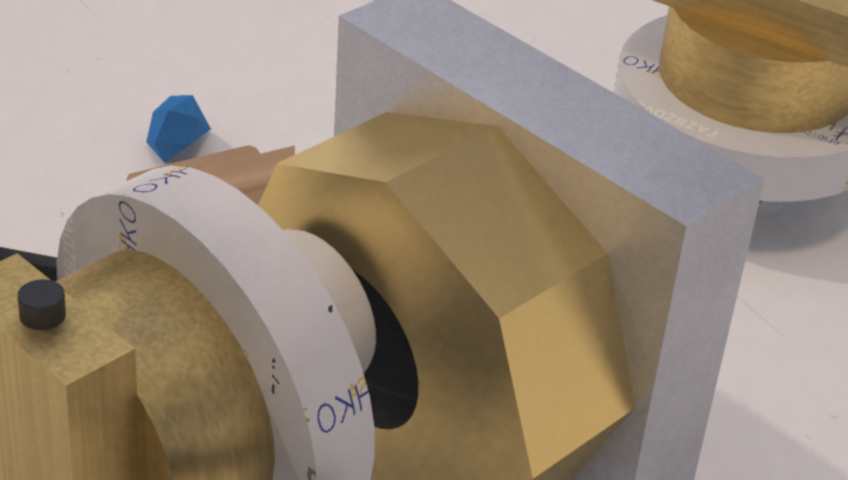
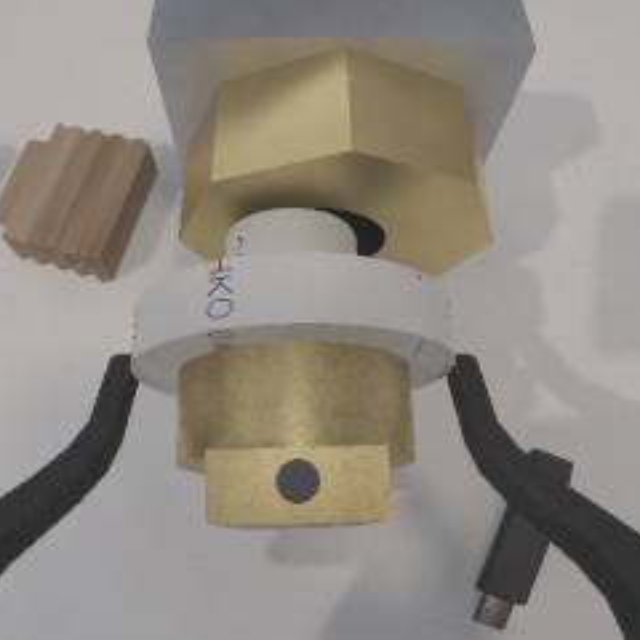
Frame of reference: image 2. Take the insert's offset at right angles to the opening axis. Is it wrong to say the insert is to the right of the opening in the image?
Yes
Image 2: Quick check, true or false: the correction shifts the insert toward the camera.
False
